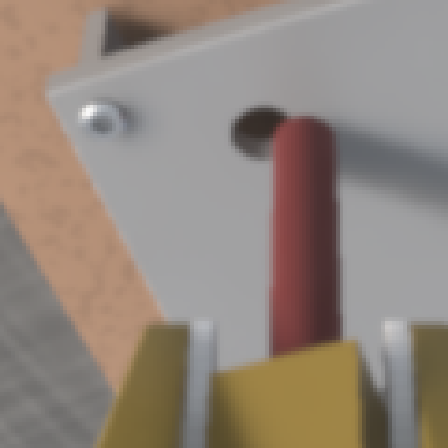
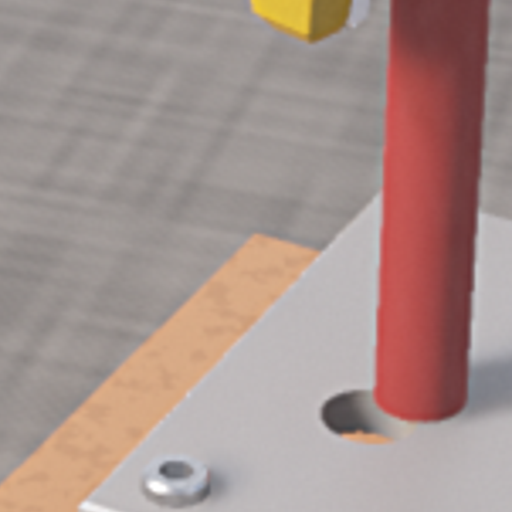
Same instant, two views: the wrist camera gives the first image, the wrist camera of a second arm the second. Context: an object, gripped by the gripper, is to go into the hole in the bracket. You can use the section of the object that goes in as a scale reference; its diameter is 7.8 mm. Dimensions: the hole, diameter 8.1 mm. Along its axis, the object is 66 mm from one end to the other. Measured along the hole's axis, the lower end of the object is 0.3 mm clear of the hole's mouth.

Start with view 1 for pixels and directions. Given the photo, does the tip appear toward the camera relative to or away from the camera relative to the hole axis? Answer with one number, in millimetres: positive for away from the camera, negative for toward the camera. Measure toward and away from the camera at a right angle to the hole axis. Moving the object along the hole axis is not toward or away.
1
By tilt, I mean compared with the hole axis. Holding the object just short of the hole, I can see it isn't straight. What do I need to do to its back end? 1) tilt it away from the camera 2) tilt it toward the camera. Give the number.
1
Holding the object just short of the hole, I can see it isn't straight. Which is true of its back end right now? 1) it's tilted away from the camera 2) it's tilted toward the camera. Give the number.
2
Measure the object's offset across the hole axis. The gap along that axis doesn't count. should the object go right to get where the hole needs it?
no
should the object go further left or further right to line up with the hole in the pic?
further left
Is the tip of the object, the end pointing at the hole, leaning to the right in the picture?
Yes
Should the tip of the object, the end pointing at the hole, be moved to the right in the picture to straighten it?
No
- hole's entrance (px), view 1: (263, 133)
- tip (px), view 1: (305, 142)
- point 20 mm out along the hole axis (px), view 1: (266, 238)
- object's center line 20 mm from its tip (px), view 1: (305, 243)
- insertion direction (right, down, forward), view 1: [-0.03, -0.72, 0.69]
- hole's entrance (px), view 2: (369, 416)
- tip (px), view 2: (420, 397)
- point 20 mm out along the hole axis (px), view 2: (389, 201)
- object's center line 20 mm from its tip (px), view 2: (431, 184)
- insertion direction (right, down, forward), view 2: [-0.07, 0.89, 0.45]
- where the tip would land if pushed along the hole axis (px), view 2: (420, 400)
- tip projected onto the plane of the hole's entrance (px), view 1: (305, 140)
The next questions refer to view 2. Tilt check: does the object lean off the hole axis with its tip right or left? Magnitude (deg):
2 degrees right
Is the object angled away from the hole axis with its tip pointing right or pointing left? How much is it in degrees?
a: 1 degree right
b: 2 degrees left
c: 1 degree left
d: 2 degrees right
d
